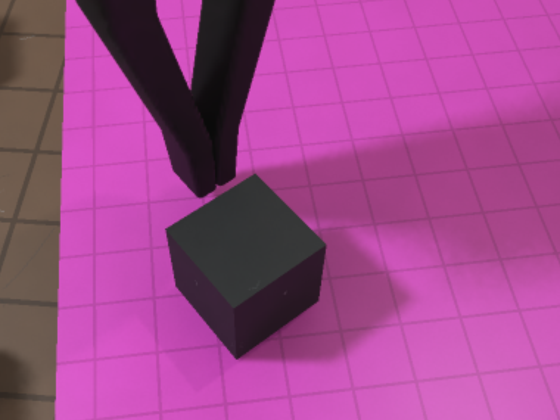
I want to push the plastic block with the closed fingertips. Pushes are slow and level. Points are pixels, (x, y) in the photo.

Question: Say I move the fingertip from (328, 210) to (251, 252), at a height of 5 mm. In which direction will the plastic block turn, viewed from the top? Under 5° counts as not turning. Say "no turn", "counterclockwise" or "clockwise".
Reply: counterclockwise
